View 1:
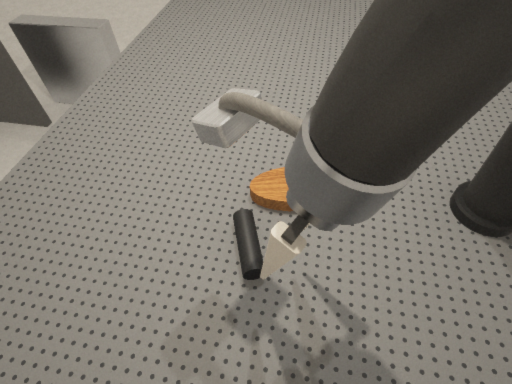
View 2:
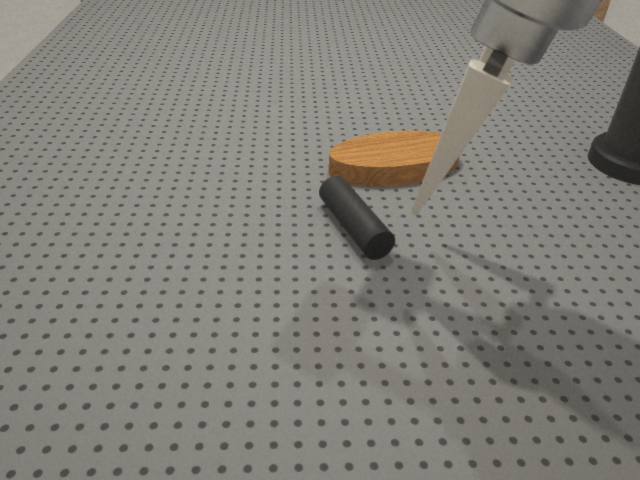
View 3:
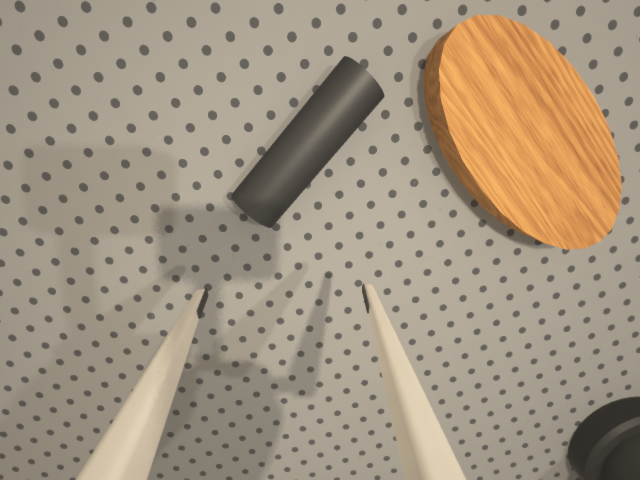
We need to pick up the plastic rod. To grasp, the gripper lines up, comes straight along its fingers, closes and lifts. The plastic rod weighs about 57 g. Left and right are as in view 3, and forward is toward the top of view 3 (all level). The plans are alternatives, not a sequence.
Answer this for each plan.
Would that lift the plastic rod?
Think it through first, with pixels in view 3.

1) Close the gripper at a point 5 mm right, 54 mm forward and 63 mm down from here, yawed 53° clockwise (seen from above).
Open fingertips: [259, 108] and [333, 204]
Their height above the table: 4 mm
Way in: clear.
The fingers overlap it by 26 mm from their tips.
Width at the pads: 30 mm
Once gripped, the pads press on it about 10° from head-on.
Weight: about 57 g
Center of mass: [305, 147]
The pads can hold that.
Answer: Yes.

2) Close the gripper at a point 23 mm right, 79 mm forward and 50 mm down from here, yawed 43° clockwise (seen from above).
Open fingertips: [281, 61] and [376, 156]
Their height above the table: 16 mm
Way in: clear.
The fingers overlap it by 14 mm from their tips.
Width at the pads: 29 mm
Once gripped, the pads press on it about 10° from head-on.
Weight: about 57 g
Center of mass: [305, 147]
The pads can hold that.
Answer: Yes.
